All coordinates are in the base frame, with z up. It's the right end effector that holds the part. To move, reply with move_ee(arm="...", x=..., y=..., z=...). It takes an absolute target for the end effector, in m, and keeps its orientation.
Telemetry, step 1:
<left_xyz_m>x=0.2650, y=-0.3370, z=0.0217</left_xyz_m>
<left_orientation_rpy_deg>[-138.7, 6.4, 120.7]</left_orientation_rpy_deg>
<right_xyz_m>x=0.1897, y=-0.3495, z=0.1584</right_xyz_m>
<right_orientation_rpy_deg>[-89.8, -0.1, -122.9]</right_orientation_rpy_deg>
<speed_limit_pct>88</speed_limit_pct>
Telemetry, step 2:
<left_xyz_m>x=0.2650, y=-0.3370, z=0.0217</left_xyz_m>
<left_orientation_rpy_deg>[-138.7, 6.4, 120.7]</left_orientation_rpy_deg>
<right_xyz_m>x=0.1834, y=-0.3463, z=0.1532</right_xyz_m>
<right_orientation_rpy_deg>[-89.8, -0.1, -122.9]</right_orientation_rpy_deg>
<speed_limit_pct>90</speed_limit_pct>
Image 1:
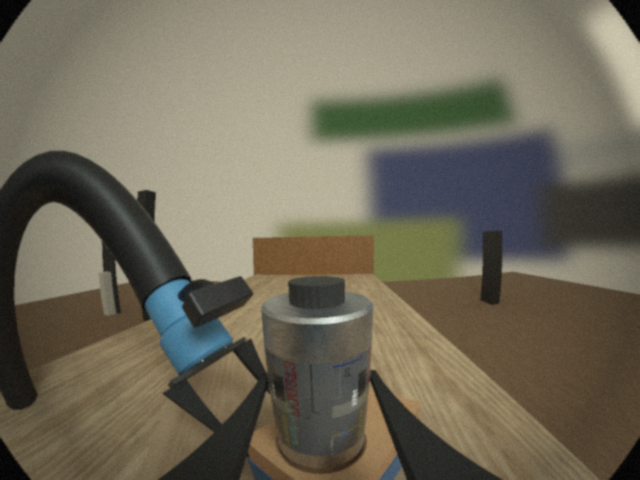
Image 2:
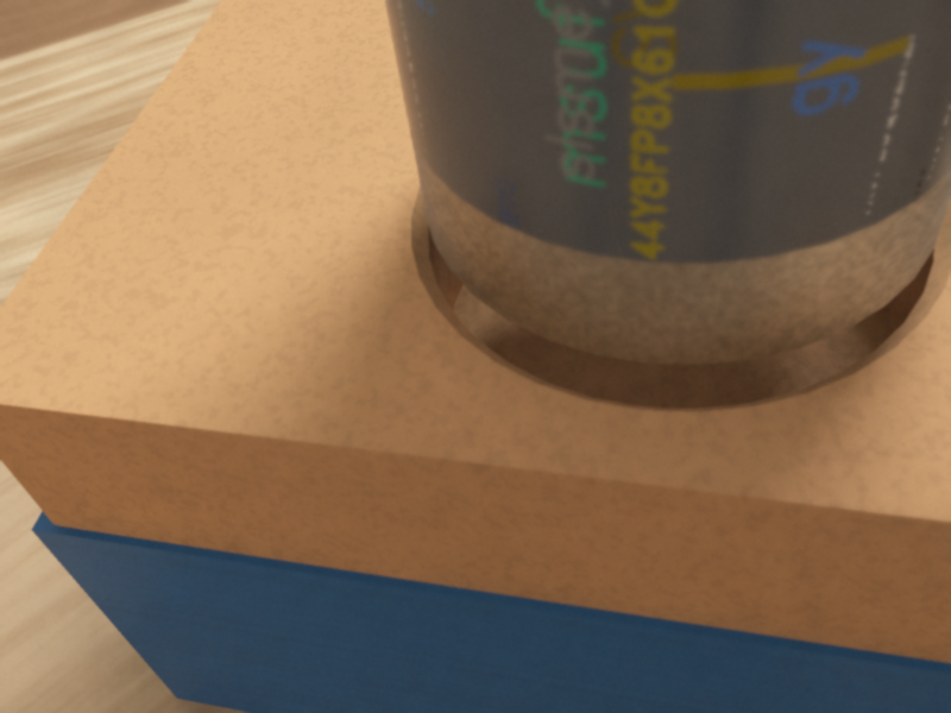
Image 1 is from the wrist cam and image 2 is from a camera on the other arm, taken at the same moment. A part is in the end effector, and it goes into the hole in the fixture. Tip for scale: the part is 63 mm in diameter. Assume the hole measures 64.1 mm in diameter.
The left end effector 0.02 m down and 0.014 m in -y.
move_ee(arm="left", x=0.2650, y=-0.3510, z=0.0017)
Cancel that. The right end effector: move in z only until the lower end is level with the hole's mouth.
move_ee(arm="right", x=0.1834, y=-0.3463, z=0.1504)
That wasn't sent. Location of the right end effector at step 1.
x=0.1897, y=-0.3495, z=0.1584
